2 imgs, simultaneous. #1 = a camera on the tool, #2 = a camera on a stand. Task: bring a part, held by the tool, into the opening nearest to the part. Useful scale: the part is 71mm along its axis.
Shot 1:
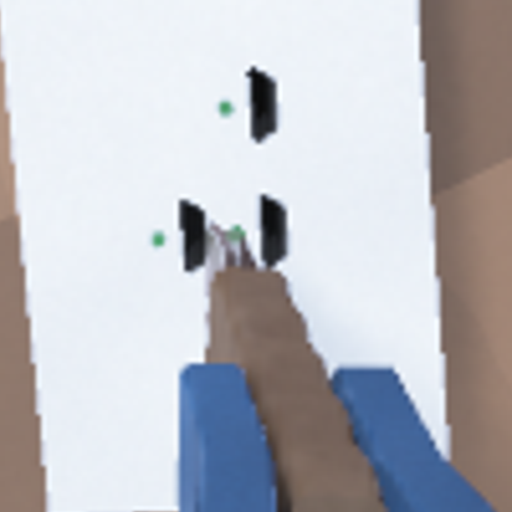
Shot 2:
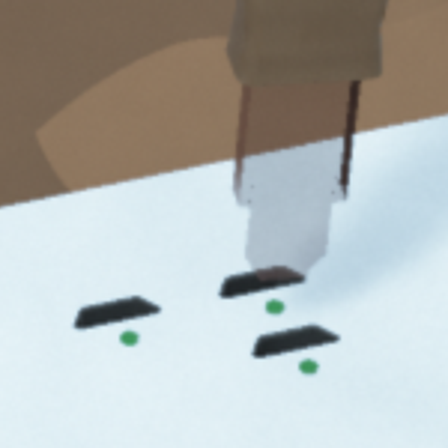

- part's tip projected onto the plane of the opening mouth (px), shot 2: (276,330)
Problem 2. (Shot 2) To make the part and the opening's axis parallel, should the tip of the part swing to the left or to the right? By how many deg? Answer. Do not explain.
right, 2°
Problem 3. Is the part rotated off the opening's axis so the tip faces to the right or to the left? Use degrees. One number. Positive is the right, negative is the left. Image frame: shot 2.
-2
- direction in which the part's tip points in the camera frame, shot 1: [0.02, -0.19, 0.98]
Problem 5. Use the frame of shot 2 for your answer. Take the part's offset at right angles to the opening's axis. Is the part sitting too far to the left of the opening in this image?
Yes
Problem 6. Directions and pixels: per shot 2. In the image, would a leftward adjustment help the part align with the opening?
No
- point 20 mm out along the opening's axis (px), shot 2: (304,187)
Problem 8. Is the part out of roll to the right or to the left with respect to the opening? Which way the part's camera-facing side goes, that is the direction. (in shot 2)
left
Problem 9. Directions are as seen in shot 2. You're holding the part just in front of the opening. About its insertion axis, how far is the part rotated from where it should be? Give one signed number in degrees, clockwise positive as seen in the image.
+9°
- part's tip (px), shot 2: (280,275)
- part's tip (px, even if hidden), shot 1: (212,245)
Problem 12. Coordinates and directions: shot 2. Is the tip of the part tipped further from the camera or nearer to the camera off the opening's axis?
nearer
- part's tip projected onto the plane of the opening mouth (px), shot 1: (209,227)
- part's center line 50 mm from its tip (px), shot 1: (286,446)
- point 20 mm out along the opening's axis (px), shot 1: (203,290)
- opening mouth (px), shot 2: (292,340)
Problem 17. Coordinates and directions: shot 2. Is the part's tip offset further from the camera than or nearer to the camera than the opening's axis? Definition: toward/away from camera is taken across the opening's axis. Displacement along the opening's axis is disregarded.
further
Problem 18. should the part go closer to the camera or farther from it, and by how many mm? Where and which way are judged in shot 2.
closer to the camera, 1.2 mm
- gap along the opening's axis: 7.4 mm
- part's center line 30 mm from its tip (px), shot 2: (307,23)
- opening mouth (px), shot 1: (195,236)
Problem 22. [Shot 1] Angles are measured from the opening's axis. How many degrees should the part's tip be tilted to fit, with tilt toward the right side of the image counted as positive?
4°
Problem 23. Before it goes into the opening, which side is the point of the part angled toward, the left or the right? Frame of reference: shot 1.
It's angled toward the left.
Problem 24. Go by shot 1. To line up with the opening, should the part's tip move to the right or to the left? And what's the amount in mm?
left, 1.8 mm
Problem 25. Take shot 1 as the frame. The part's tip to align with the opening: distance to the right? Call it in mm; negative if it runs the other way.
-1.8
